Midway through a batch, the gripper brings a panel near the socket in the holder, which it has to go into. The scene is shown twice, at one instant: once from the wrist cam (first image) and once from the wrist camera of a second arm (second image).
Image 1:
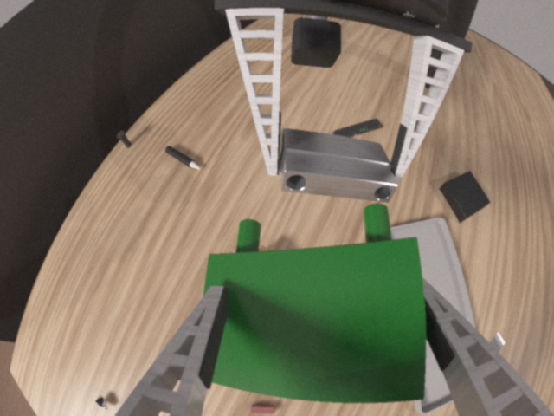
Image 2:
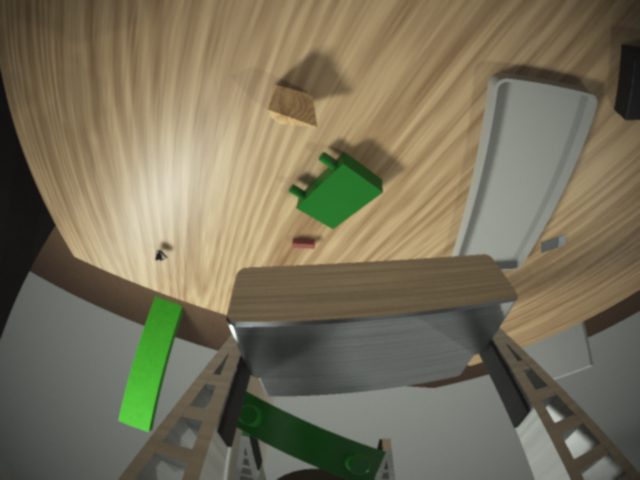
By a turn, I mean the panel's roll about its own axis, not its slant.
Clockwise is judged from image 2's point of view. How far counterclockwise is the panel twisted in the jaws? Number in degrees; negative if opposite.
-19.1
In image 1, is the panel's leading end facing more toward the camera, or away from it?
away
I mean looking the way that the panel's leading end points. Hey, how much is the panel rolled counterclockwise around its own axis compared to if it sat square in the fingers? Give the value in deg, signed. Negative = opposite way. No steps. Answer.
19.1
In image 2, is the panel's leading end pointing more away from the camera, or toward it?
toward
